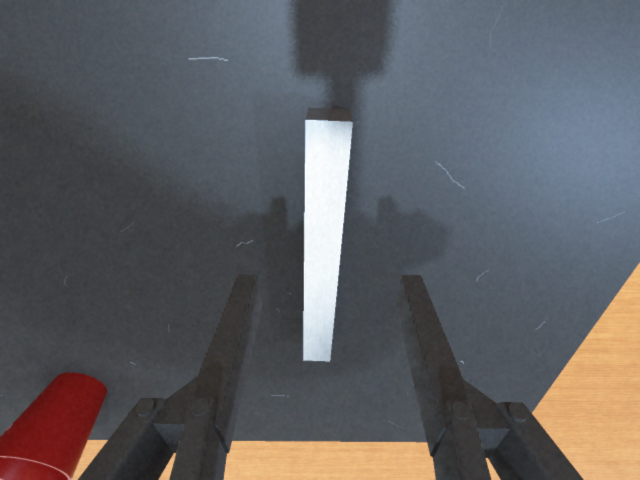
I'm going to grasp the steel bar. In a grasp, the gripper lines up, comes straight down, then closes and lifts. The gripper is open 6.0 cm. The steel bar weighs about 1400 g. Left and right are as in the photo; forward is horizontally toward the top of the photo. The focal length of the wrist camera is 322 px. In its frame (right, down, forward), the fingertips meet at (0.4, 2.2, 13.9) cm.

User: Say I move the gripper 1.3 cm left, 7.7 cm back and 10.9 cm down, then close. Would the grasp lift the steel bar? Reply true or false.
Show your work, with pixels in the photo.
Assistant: Open fingertips: (276, 262) and (347, 262)
Their height above the table: 1.2 cm
Way in: clear.
The fingers overlap it by 1.6 cm from their tips.
Width at the pads: 2.7 cm
Once gripped, the pads press on it head-on.
Weight: about 1400 g
Center of mass: (321, 262), 0.2 cm horizontally from the middle of where it's gripped
The pads can hold that.
Answer: true
